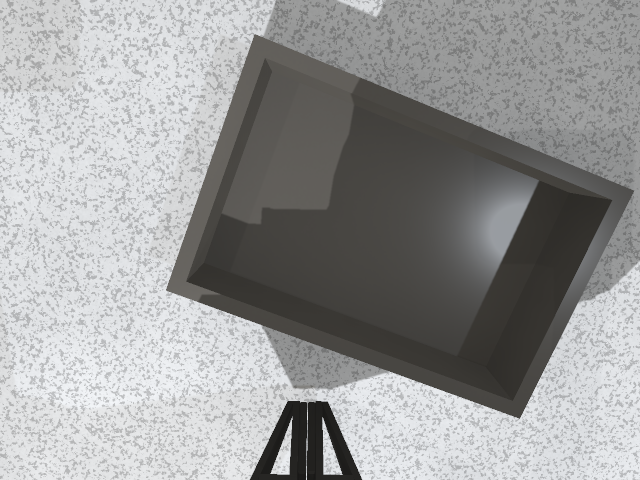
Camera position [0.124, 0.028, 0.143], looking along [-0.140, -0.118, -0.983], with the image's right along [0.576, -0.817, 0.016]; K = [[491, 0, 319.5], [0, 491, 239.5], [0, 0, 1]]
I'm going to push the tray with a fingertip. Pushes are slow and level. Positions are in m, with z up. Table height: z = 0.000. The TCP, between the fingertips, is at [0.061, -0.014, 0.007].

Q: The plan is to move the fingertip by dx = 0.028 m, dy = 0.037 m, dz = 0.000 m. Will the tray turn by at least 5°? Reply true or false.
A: true

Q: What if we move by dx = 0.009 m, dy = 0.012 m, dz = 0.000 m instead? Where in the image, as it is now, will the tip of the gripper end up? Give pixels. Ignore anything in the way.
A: [292, 361]
